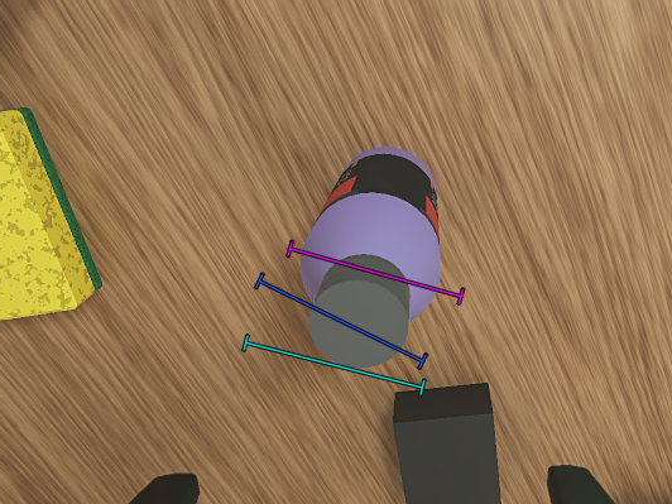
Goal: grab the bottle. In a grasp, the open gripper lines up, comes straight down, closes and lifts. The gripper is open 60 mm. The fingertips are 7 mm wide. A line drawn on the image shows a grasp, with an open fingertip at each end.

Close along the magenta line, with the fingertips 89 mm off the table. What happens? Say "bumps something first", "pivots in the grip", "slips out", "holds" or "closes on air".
holds
